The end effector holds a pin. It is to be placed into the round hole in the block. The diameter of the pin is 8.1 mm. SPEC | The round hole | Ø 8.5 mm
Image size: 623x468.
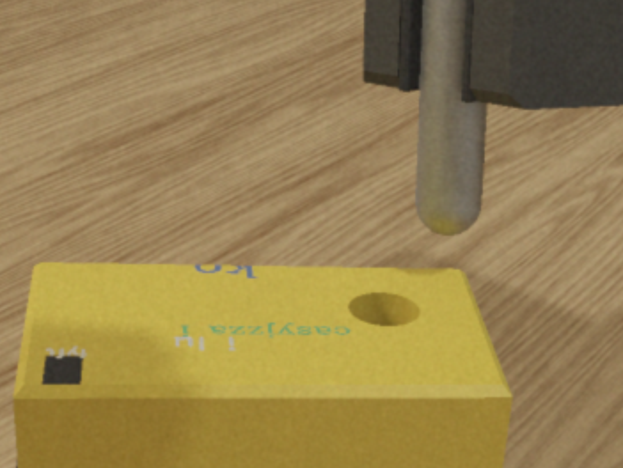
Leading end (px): x=447, y=234
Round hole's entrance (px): x=384, y=309
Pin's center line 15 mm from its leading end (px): x=452, y=111
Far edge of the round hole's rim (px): x=386, y=292
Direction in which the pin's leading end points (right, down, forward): [-0.05, 0.93, 0.37]
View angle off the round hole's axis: 62°
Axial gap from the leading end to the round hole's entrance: 5 mm
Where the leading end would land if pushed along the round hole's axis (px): x=443, y=272
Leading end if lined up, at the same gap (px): x=387, y=268
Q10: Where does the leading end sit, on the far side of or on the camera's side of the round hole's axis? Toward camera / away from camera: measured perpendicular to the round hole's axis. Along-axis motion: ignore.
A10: Far side
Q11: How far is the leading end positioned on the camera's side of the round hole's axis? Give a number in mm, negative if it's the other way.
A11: -11
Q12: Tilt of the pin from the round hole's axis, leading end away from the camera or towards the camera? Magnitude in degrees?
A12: 11° towards
